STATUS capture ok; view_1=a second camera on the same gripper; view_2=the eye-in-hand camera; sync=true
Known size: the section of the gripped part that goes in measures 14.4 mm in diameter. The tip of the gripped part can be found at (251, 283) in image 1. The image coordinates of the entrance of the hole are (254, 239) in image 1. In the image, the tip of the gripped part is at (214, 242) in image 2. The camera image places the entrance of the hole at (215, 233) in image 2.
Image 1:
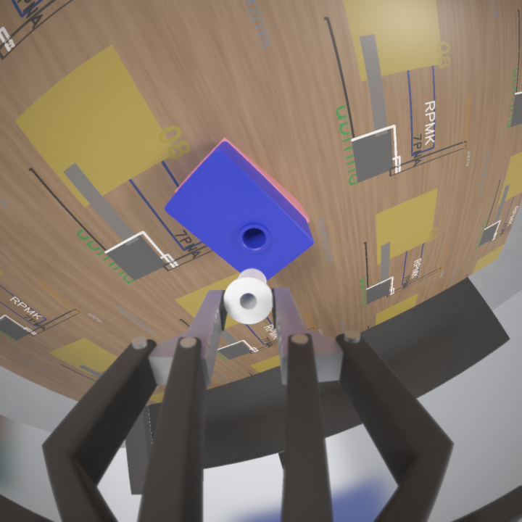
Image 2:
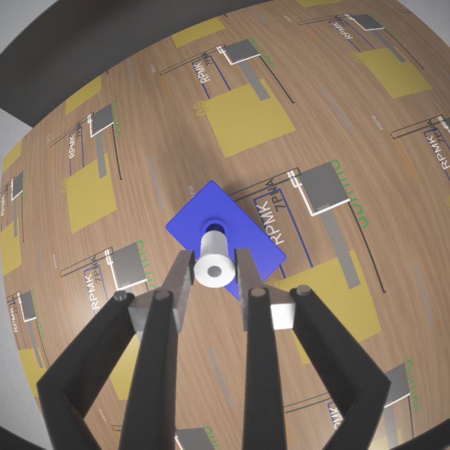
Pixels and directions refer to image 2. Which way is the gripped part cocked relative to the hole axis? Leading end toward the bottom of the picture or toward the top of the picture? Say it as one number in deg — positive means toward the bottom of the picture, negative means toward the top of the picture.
-22

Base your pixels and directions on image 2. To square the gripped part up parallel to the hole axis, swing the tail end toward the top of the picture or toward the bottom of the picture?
up

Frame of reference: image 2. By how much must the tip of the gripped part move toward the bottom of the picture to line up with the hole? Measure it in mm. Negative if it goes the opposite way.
-1

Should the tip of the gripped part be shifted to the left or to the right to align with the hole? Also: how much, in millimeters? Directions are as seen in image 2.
1 mm left
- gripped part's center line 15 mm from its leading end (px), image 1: (250, 291)
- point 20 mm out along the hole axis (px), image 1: (253, 255)
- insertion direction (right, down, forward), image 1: [-0.01, -0.54, 0.84]
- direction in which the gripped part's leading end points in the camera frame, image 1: [0.02, -0.18, 0.98]
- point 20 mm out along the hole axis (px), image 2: (214, 235)
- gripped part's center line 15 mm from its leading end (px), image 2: (214, 256)
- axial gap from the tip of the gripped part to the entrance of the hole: 47 mm
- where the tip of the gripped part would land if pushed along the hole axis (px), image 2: (215, 234)
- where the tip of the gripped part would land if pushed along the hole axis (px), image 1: (253, 238)
